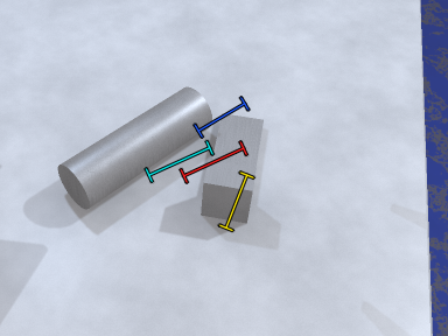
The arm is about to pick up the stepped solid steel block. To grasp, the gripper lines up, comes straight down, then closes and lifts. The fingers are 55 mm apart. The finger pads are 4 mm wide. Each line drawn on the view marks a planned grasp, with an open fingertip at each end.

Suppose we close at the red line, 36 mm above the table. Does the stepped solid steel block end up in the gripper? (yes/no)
no
